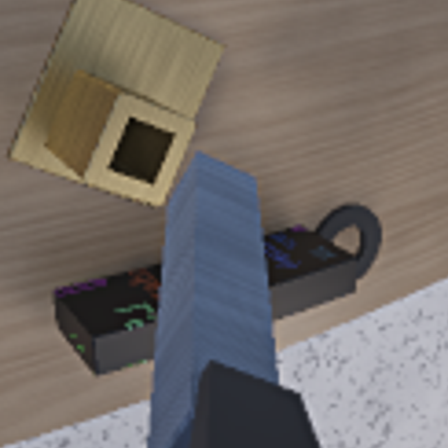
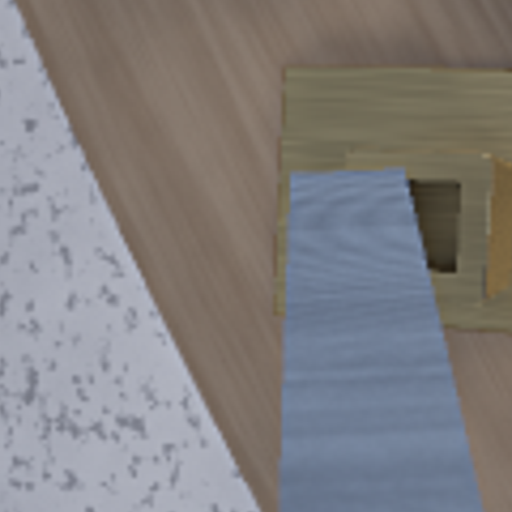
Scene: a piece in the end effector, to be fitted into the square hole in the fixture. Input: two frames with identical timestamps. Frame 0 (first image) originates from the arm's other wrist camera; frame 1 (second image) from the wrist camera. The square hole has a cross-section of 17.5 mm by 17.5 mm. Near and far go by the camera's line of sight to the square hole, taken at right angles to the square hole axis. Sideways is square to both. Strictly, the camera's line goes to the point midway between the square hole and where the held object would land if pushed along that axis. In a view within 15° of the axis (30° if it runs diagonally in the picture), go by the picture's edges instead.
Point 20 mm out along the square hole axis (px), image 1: (172, 170)
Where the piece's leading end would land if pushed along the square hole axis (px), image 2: (407, 217)
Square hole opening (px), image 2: (414, 225)
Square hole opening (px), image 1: (141, 151)
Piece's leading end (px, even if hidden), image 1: (211, 188)
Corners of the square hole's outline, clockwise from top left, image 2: (373, 178), (461, 182), (456, 273), (368, 267)
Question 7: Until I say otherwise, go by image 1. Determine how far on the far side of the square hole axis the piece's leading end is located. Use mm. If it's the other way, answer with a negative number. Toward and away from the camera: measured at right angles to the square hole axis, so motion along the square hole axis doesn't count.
+1
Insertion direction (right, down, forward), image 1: [-0.49, -0.15, 0.86]
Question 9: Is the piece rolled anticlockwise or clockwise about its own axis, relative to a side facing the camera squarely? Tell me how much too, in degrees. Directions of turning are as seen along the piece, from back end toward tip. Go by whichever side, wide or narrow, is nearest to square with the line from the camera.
Clockwise, 28 degrees
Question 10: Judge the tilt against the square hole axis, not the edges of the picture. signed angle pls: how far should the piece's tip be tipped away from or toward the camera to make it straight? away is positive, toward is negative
-20°
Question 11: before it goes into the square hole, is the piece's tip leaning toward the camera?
no
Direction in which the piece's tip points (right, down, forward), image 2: [-0.07, -0.53, 0.85]
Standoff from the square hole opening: 39 mm
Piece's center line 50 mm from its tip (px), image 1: (212, 294)
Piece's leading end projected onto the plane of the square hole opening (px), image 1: (147, 148)
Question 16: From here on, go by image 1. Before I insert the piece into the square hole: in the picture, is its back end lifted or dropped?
Dropped
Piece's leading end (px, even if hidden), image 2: (349, 220)
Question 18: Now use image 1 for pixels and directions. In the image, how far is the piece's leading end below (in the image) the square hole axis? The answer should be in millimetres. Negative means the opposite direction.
-2
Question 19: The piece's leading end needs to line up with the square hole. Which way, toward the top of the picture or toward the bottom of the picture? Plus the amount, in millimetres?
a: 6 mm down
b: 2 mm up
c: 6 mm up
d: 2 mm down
d
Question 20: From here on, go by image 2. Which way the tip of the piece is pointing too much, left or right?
It points too much to the left.
